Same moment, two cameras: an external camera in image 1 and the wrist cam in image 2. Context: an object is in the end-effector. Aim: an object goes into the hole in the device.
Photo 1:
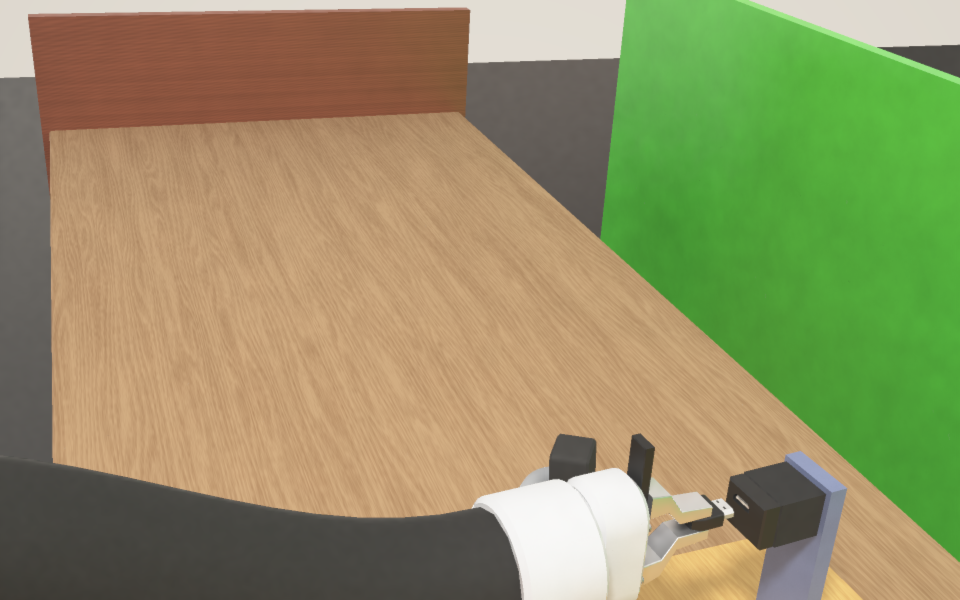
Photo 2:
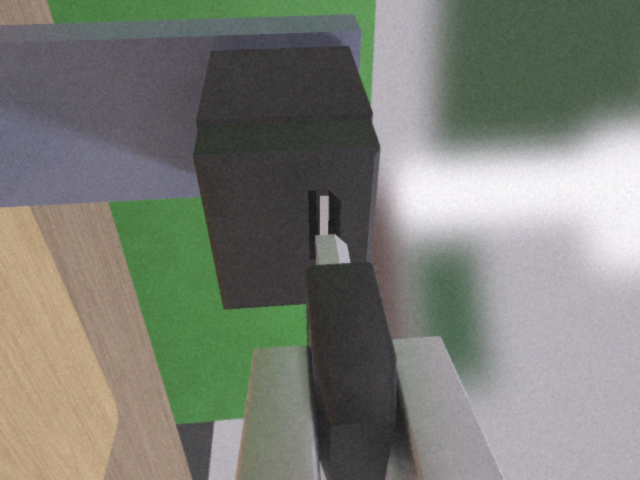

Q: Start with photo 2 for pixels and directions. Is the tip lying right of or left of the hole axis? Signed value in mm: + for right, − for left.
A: 0

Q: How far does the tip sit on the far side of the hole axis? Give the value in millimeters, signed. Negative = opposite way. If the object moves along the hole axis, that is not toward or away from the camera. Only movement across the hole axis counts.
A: 0
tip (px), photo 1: (726, 506)
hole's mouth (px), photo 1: (741, 502)
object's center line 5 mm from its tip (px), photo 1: (719, 508)
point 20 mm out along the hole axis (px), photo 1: (712, 510)
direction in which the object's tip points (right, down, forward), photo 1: [0.90, -0.14, 0.41]
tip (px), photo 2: (330, 268)
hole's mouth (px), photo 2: (324, 226)
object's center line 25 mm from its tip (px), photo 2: (354, 424)
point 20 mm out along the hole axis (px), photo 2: (338, 320)
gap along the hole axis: 10 mm
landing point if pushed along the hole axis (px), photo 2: (324, 226)
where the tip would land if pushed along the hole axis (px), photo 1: (741, 502)
